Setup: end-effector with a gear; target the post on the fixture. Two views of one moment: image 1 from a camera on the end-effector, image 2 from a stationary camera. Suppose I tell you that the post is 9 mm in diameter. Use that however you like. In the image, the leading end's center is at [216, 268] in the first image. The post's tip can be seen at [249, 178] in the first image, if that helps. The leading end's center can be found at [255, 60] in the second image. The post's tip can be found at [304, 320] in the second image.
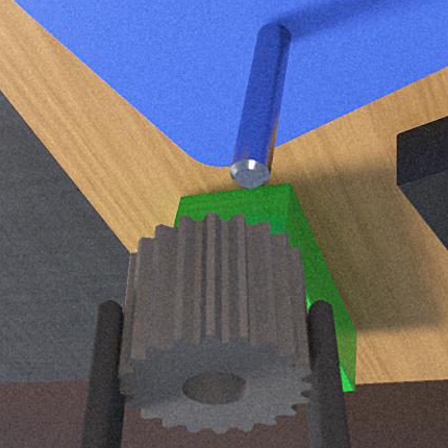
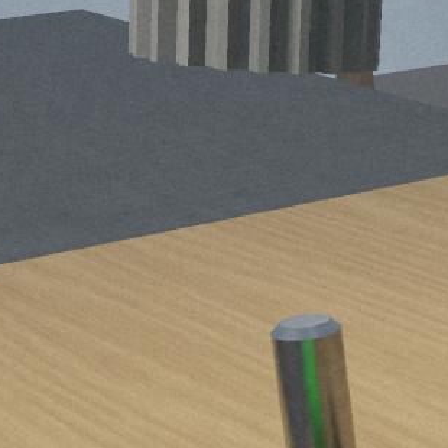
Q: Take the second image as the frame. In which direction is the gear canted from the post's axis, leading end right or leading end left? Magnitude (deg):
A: 9° left

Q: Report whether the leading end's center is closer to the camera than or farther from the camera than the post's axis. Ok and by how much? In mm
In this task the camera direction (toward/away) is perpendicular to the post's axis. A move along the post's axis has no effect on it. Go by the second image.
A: 11 mm farther

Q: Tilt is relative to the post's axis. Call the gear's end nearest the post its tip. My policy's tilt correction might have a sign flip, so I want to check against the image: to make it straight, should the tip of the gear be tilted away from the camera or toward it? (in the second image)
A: The tip should be tilted away from the camera.
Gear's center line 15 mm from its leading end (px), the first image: [215, 343]
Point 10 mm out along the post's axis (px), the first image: [242, 214]
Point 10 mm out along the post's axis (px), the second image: [295, 243]
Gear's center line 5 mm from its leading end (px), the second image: [256, 19]
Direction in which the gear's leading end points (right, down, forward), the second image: [-0.08, 0.97, 0.24]
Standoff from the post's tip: 32 mm
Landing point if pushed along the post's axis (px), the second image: [286, 301]
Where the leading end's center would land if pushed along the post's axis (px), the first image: [240, 143]

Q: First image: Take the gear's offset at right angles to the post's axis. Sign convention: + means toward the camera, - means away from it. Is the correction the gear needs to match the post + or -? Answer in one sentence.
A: The correction is -.

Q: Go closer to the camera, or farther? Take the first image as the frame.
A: Farther.

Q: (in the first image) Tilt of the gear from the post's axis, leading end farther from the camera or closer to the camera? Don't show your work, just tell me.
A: Farther

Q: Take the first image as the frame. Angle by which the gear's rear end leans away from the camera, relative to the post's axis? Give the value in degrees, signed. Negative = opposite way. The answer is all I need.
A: -3
